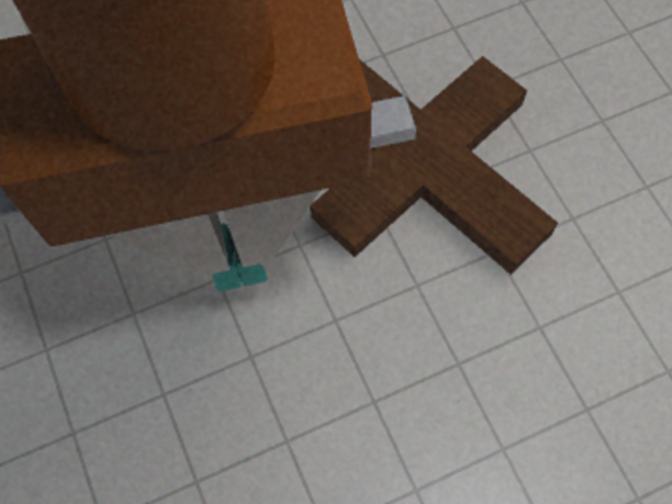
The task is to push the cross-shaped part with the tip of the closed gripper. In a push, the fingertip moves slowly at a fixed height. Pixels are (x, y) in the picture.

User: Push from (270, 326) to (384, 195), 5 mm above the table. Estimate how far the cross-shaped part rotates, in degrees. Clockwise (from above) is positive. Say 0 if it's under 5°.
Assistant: 0
